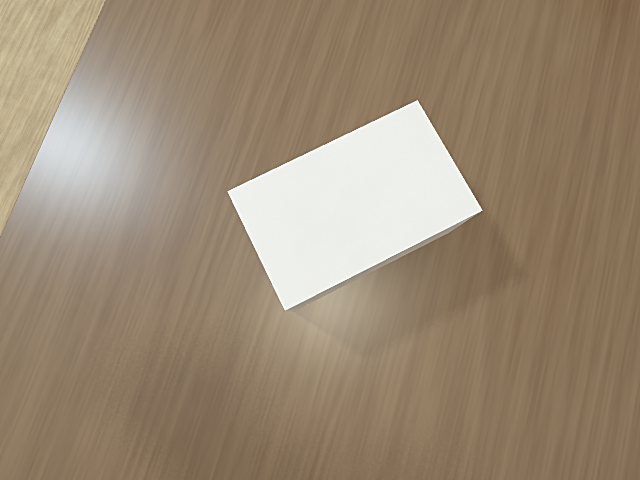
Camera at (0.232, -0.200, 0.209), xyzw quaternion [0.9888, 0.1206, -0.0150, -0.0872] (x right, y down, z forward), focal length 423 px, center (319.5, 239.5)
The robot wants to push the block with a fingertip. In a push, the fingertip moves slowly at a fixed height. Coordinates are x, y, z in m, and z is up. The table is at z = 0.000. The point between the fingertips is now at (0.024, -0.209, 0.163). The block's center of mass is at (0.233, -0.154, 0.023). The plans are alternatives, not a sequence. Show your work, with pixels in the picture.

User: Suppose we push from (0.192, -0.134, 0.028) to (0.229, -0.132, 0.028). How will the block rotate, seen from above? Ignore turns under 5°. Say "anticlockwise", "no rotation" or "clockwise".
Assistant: Center of mass: (350, 214)
Path: (272, 149) to (352, 164)
Looking along the push, its line passes 0.022 m left of the center of mass.
Pushing on the left turns it clockwise.
Answer: clockwise

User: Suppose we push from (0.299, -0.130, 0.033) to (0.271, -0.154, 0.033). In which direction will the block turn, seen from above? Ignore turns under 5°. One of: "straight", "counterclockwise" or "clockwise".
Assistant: Center of mass: (350, 214)
Path: (513, 193) to (439, 230)
Looking along the push, its line passes 0.025 m left of the center of mass.
Pushing on the left turns it clockwise.
Answer: clockwise

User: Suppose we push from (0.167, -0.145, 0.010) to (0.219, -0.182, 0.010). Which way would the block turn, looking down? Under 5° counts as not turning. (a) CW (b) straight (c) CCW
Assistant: Center of mass: (350, 214)
Path: (222, 172) to (304, 271)
Looking along the push, its line passes 0.032 m right of the center of mass.
Pushing on the right turns it counterclockwise.
Answer: c

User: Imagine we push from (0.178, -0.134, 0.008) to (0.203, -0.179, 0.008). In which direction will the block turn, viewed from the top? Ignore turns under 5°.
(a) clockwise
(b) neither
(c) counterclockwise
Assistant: Center of mass: (350, 214)
Path: (249, 159) to (274, 257)
Looking along the push, its line passes 0.039 m right of the center of mass.
Pushing on the right turns it counterclockwise.
Answer: c
